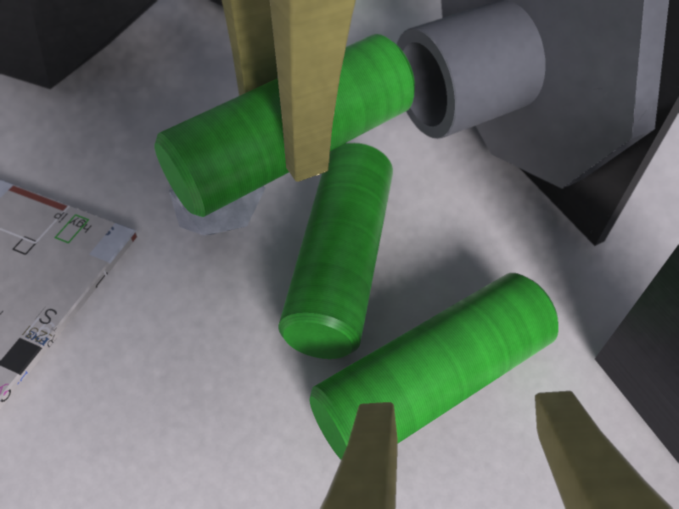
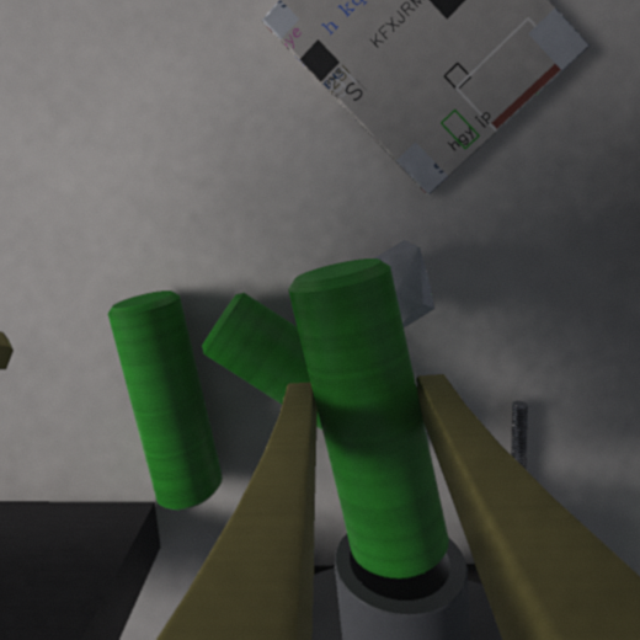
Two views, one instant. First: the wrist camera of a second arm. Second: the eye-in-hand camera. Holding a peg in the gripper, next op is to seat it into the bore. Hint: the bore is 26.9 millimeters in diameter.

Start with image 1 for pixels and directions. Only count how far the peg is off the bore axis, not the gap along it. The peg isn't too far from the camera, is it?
No, it isn't.
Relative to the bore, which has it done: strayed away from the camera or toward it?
toward
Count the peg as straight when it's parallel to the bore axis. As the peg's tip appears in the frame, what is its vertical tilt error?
Tip tilted up
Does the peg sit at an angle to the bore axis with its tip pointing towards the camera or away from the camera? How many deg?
4° away
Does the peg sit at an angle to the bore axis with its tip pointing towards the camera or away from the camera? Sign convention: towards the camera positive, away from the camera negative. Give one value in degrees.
-4
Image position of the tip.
(392, 71)
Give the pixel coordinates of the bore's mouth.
(422, 85)
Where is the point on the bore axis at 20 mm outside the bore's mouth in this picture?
(367, 104)
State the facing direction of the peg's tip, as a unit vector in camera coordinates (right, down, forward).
[0.81, -0.48, 0.33]
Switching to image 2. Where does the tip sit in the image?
(400, 546)
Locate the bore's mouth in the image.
(398, 559)
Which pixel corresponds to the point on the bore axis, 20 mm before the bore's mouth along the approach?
(393, 494)
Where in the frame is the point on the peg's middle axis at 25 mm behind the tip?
(379, 455)
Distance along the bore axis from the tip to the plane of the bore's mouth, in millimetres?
12.1 mm
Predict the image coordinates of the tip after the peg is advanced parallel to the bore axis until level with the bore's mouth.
(403, 587)
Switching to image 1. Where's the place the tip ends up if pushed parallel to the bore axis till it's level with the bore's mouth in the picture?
(426, 60)
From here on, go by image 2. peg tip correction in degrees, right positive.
-8
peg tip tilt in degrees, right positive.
8
